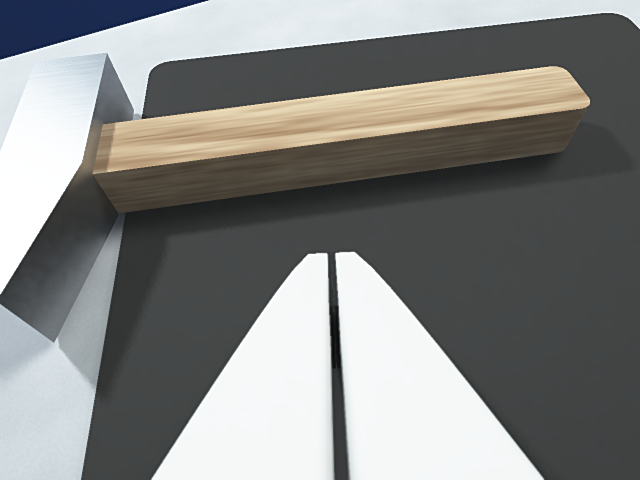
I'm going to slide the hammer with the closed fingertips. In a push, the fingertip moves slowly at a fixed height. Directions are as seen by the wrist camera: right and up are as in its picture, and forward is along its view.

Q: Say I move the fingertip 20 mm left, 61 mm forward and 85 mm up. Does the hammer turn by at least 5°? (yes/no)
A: yes

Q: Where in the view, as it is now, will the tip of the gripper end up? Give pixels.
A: (285, 82)

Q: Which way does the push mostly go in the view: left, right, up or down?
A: up
